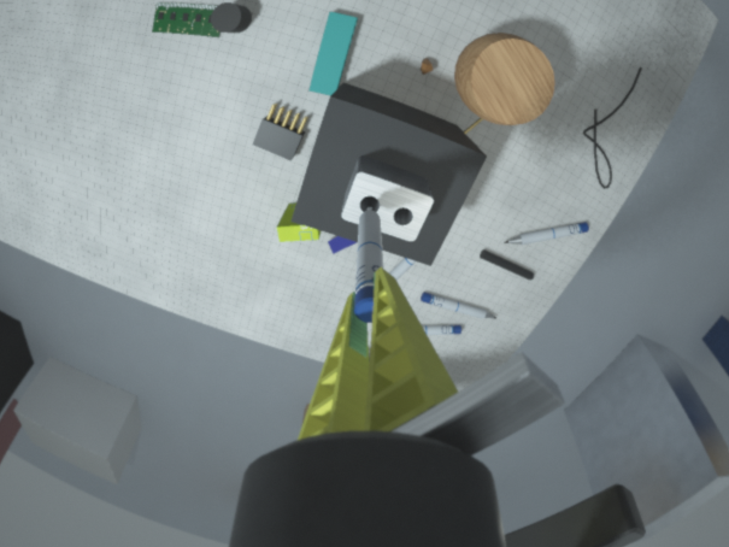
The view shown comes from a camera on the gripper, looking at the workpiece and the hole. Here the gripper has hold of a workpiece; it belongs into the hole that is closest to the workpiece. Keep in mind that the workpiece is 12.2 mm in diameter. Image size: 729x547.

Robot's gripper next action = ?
It's lined up and straight, so push it straight in.
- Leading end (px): (369, 207)
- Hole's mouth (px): (369, 205)
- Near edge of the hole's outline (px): (370, 195)
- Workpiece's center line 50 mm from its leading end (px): (369, 245)
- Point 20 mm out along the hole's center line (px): (369, 218)
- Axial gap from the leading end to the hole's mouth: 3 mm
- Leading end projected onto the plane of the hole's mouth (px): (369, 205)
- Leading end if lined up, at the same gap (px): (369, 207)
